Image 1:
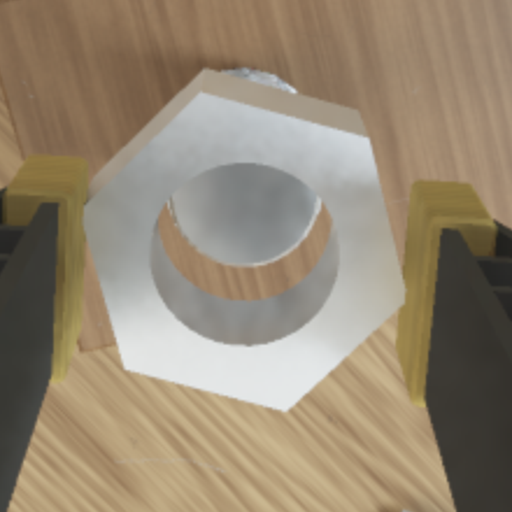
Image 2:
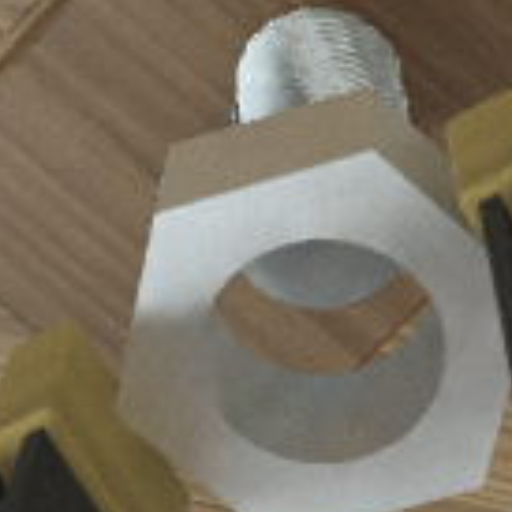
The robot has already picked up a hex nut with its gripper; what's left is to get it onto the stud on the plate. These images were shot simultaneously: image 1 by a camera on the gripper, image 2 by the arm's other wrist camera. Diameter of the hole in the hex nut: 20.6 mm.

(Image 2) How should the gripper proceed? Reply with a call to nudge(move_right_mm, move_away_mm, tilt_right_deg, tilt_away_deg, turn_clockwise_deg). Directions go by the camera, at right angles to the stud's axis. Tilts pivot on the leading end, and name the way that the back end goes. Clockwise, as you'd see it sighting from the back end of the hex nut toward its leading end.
nudge(0.0, -0.1, 0, 0, 0)
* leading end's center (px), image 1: [244, 217]
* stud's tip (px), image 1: [244, 194]
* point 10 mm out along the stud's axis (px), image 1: [244, 214]
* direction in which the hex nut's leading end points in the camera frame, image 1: [0.00, -0.25, 0.97]
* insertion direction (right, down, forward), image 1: [0.00, -0.25, 0.97]
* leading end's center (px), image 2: [322, 272]
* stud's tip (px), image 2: [321, 223]
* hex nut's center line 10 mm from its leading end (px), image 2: [322, 318]
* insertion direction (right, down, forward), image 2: [0.00, -0.32, 0.95]
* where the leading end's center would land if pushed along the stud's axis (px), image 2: [321, 223]
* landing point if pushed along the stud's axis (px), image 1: [244, 194]
